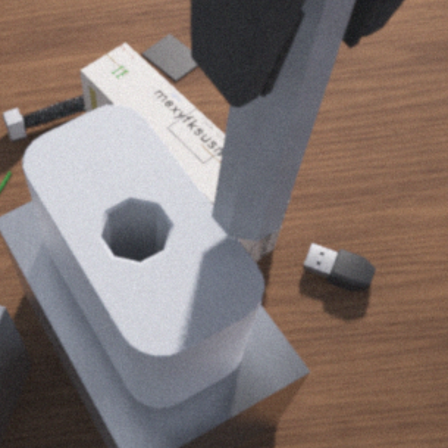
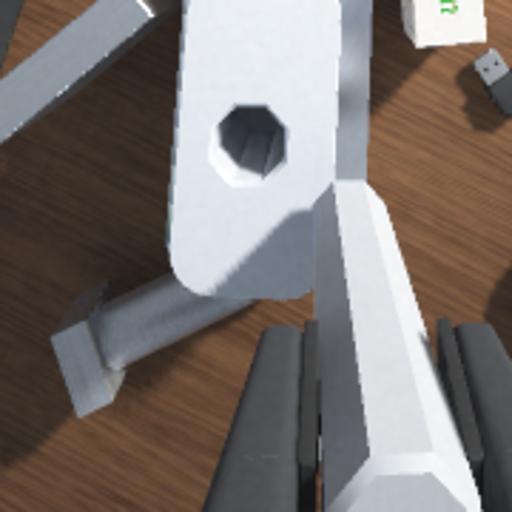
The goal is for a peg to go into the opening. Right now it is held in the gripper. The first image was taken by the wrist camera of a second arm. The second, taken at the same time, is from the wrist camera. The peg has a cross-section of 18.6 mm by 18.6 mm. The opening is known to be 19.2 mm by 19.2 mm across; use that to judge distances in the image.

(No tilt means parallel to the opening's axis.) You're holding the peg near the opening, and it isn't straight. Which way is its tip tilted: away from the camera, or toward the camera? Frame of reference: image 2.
away
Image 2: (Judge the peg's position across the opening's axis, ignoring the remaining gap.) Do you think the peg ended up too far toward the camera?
No
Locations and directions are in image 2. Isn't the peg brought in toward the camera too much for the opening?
No
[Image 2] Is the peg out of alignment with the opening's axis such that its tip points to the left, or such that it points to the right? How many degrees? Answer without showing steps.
Left, 2°
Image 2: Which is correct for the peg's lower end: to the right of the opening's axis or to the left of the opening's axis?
Right
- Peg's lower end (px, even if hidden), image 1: (246, 213)
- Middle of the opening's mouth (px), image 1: (135, 229)
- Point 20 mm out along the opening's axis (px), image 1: (133, 193)
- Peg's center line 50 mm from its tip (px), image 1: (277, 87)
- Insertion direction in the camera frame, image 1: [0.12, 0.49, 0.86]
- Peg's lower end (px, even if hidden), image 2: (347, 217)
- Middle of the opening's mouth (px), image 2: (248, 144)
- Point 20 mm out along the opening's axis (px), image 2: (238, 172)
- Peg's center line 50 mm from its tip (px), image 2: (367, 330)
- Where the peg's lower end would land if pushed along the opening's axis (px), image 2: (347, 206)
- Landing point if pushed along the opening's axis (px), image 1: (243, 225)
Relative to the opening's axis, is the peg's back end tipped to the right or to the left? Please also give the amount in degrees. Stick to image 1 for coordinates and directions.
Right, 1°
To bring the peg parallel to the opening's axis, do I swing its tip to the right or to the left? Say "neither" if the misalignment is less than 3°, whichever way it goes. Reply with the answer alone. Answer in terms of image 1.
neither
